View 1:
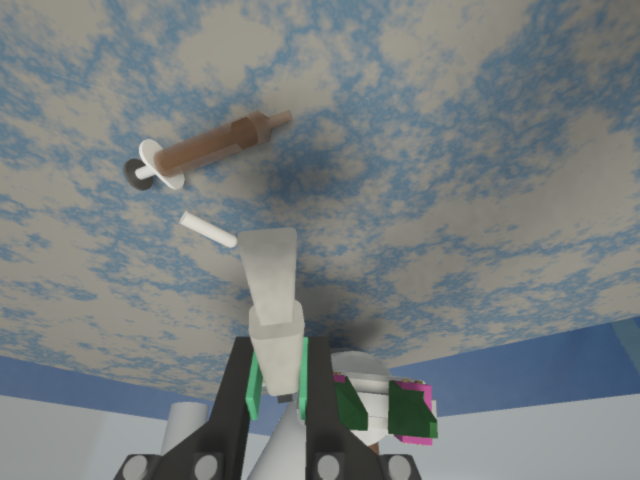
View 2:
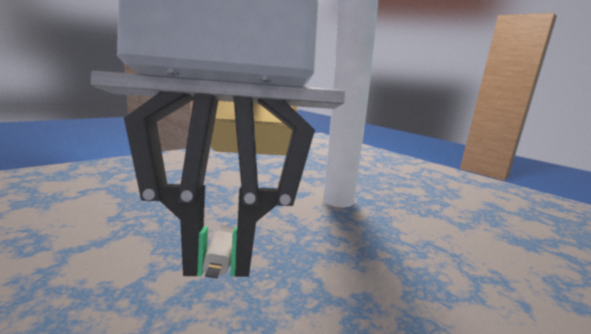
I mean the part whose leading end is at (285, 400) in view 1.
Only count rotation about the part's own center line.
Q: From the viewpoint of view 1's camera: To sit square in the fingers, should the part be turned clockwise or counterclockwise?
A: clockwise
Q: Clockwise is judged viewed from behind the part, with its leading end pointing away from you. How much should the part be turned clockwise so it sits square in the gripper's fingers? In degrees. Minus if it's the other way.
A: 9
